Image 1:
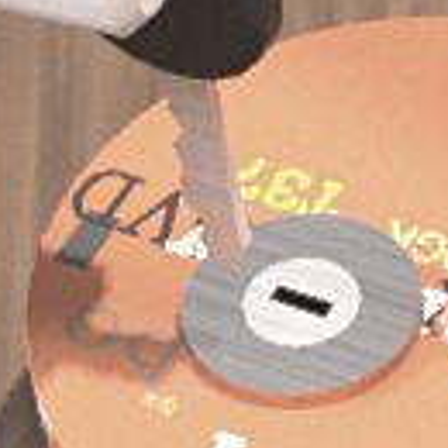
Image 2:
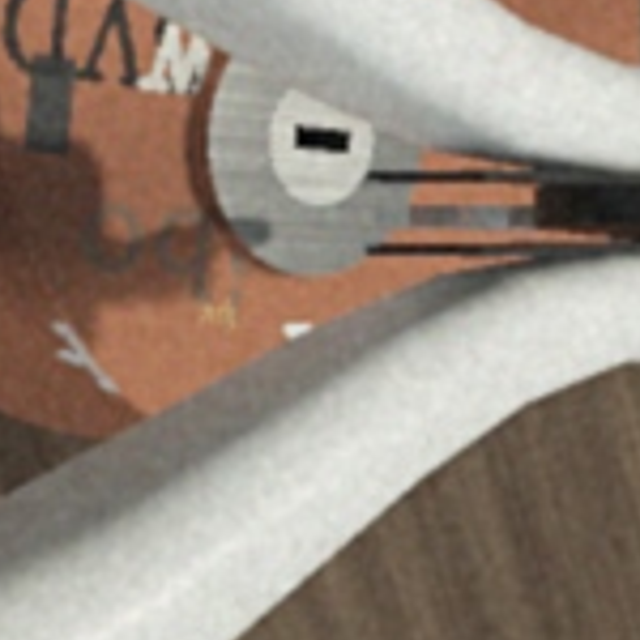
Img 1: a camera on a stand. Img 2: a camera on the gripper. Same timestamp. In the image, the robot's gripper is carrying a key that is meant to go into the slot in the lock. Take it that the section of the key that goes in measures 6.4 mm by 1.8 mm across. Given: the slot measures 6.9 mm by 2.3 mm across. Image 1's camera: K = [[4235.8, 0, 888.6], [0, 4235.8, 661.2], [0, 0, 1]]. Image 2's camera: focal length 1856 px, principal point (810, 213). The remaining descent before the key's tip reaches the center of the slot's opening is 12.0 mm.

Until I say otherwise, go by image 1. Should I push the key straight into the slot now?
Not yet. Tilt the key's back end 5° towards the camera, pivoting on its tip. Shift the key 7 mm right and 3 mm away from the camera. Then slide it straight in.
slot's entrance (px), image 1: (301, 301)
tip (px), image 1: (226, 259)
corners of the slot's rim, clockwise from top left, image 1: (278, 284), (335, 303), (324, 318), (267, 299)
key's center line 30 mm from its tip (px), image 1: (174, 34)
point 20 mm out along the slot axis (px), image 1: (277, 171)
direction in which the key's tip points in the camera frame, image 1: [0.05, 0.67, 0.74]
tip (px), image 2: (377, 217)
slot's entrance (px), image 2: (322, 139)
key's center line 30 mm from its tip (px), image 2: (623, 218)
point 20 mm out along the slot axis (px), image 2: (478, 149)
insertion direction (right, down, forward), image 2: [-0.83, -0.07, 0.55]
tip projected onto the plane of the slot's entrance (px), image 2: (286, 209)
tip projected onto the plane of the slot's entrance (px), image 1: (241, 335)
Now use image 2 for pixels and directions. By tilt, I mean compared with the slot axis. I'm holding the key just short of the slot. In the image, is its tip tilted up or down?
Down
